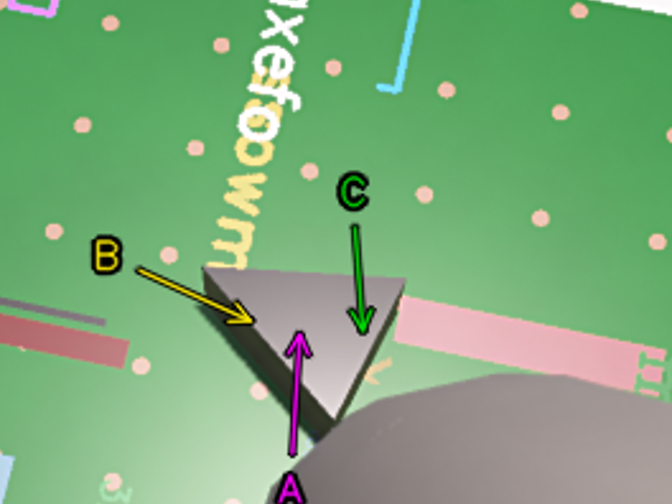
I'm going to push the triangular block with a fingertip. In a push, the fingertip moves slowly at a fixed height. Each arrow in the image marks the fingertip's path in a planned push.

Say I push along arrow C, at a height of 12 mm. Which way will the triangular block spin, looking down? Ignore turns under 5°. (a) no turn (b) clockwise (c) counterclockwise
b
